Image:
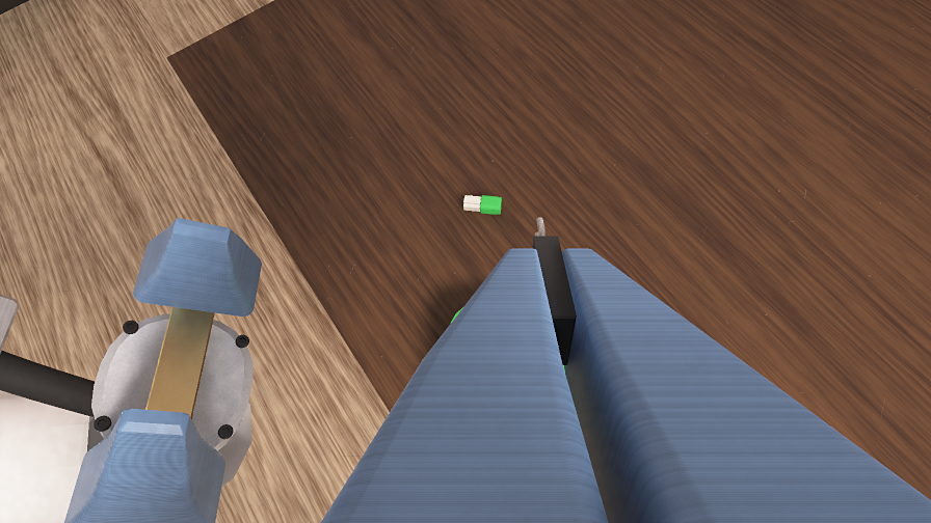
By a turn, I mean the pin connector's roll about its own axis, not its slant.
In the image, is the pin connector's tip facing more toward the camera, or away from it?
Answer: away
